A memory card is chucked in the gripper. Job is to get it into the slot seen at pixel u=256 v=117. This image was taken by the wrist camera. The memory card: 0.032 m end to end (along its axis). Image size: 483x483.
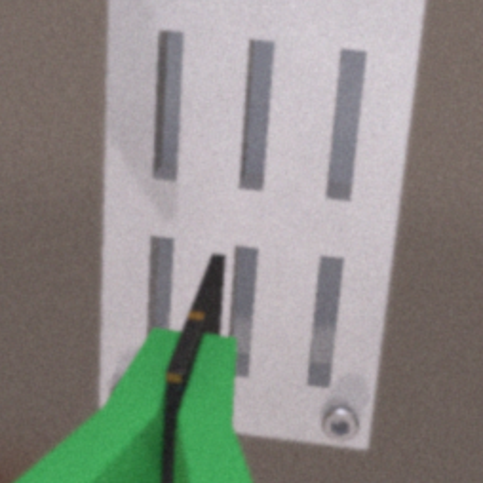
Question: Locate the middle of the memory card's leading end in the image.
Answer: (214, 323)
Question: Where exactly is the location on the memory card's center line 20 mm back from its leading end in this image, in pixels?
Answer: (188, 398)
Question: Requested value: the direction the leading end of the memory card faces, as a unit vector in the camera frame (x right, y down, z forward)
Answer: [0.11, -0.34, 0.93]
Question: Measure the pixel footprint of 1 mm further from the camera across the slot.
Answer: 5.7
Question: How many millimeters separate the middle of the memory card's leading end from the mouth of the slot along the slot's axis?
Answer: 22 mm
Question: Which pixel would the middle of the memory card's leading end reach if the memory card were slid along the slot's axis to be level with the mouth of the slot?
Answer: (235, 259)
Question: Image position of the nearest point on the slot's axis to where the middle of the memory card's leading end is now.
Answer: (237, 165)
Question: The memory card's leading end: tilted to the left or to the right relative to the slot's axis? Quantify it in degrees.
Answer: 1 deg right
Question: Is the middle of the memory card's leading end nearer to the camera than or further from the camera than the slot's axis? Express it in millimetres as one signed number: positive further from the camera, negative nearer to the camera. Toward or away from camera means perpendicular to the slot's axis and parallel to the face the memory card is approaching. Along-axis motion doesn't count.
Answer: 26
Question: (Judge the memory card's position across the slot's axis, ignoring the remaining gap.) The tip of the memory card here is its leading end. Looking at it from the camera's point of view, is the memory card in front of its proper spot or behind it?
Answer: behind
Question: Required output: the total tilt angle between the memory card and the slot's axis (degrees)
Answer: 1
